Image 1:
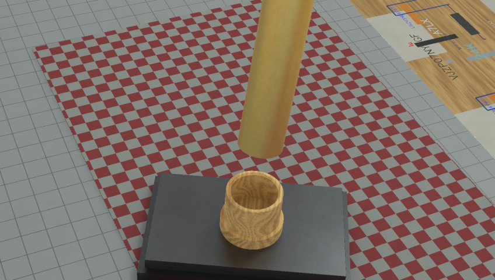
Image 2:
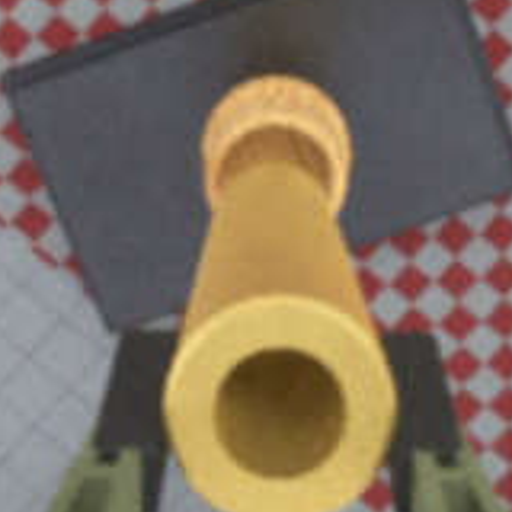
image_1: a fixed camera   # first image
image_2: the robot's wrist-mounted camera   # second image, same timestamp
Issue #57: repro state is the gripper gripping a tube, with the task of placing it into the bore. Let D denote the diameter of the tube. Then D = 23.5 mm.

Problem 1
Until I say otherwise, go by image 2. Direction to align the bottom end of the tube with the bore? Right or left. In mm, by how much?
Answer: Right, 0.3 mm

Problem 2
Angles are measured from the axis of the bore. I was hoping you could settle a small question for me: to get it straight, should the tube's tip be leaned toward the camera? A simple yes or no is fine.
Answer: Yes

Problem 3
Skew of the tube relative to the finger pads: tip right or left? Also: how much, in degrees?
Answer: Left, 0.8 degrees

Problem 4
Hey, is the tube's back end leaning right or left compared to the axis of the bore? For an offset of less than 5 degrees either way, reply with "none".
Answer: none
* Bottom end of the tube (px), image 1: (260, 145)
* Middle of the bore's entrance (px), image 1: (254, 190)
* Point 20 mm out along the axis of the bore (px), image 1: (257, 164)
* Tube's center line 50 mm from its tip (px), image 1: (276, 59)
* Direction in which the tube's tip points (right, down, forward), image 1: [-0.15, 0.83, 0.54]
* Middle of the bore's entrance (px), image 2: (275, 182)
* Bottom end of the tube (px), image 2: (273, 222)
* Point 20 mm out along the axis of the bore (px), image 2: (274, 212)
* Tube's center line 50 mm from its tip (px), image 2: (275, 273)
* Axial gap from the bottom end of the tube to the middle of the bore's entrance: 31.6 mm
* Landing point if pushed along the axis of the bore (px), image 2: (274, 173)
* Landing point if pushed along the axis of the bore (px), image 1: (255, 188)

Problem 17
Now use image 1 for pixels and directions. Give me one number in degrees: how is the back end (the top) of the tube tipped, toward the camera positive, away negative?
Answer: -9.8°
